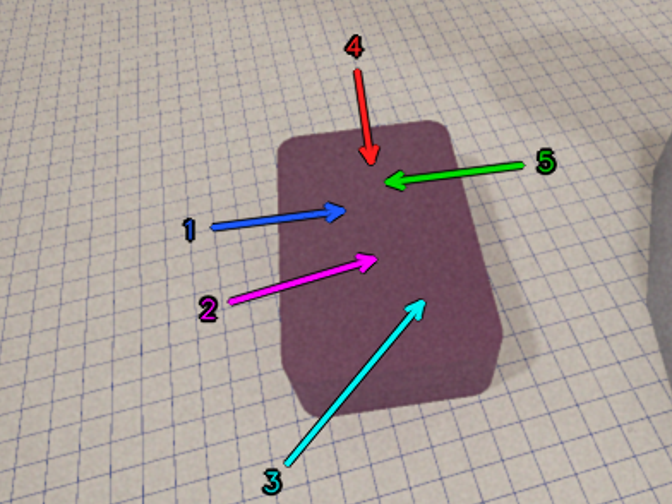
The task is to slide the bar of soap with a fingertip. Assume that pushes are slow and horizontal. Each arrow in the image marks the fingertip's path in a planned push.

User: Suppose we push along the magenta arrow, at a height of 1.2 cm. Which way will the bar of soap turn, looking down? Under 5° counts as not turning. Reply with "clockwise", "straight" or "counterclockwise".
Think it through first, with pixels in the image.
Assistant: The push goes from (231, 301) to (373, 259).
In the image, it goes mostly right.
The center of mass is at (379, 256).
The push's line passes through the center of mass.
Pushing right, through the center of mass, slides it with almost no turn.
Answer: straight
